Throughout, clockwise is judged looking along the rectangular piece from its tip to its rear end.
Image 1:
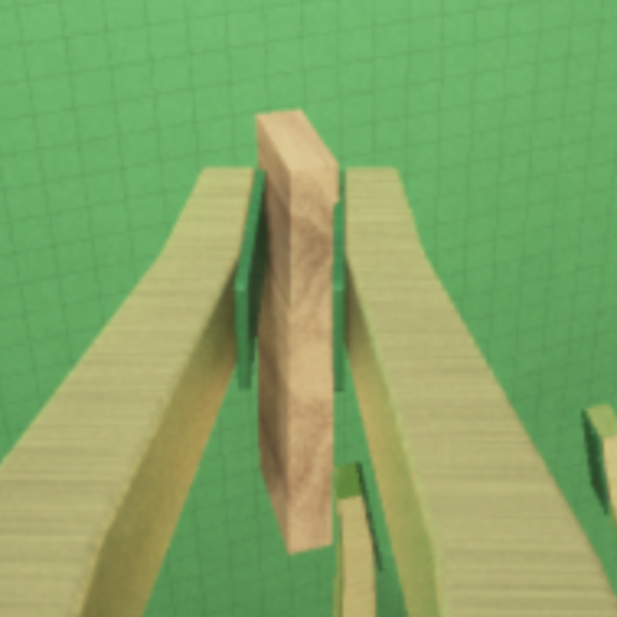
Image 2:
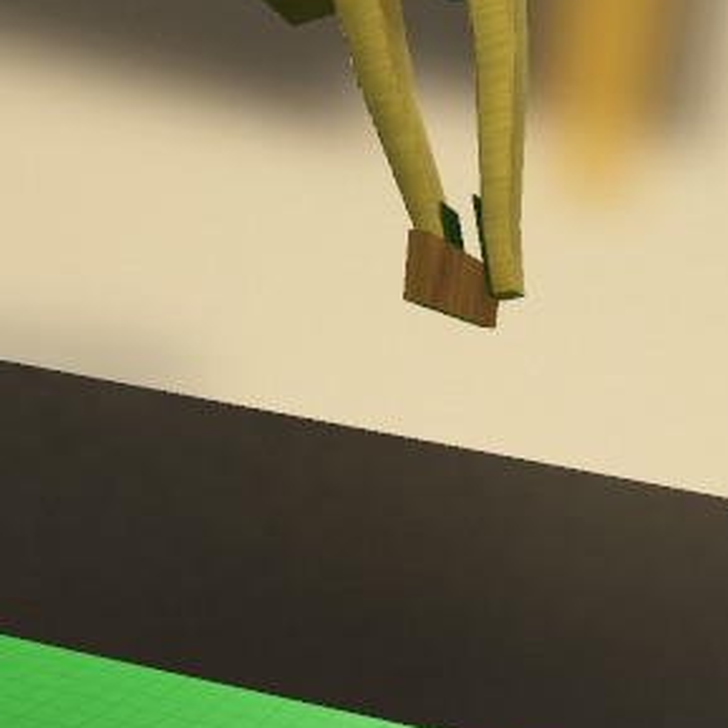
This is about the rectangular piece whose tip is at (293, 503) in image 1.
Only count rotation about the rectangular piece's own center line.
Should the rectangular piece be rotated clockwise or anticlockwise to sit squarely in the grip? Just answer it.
anticlockwise
